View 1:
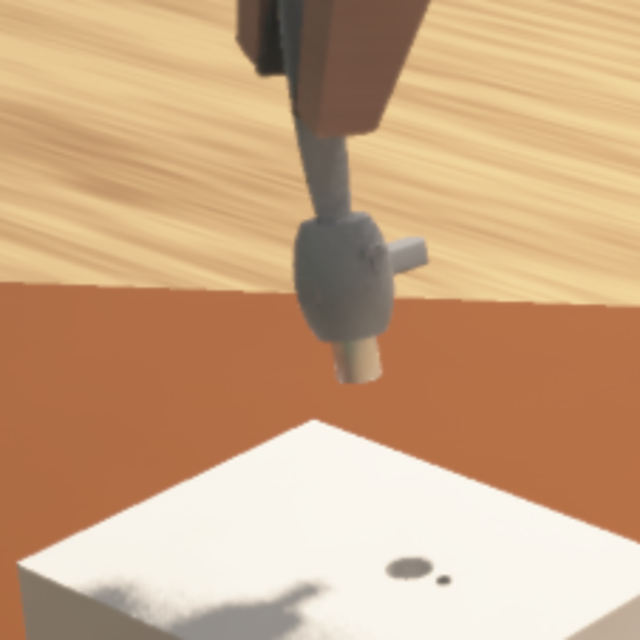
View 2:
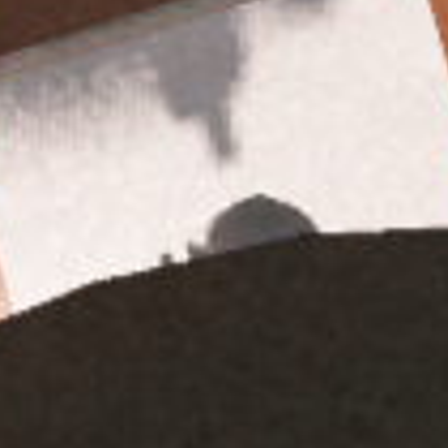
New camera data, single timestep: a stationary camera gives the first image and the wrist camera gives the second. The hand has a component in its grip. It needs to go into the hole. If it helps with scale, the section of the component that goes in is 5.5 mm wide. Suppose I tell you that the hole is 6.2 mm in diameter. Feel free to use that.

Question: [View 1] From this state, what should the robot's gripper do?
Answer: Swing the component's tail end 5 degrees right and 12 degrees toward the camera, pivoting on its tip. Move the component 4.6 mm right and 5.0 mm away from the camera. Then guide it straight in.
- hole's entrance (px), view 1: (408, 567)
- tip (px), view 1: (359, 378)
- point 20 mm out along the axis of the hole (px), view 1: (400, 427)
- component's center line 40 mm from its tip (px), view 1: (308, 54)
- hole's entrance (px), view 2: (208, 244)
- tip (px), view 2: (224, 233)
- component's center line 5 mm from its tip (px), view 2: (240, 240)
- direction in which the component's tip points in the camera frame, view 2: [-0.45, 0.00, 0.89]
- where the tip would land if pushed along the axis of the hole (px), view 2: (191, 198)
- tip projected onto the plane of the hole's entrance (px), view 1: (373, 588)
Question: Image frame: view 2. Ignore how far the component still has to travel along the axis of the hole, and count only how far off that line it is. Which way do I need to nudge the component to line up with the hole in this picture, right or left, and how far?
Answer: Right, 2.4 mm
